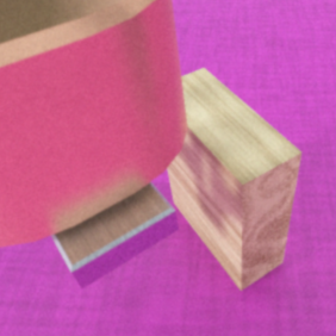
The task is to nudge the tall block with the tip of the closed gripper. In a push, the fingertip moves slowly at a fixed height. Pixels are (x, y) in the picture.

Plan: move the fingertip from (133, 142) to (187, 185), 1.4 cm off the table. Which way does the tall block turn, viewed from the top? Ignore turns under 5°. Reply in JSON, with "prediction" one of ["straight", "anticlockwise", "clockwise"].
{"prediction": "straight"}
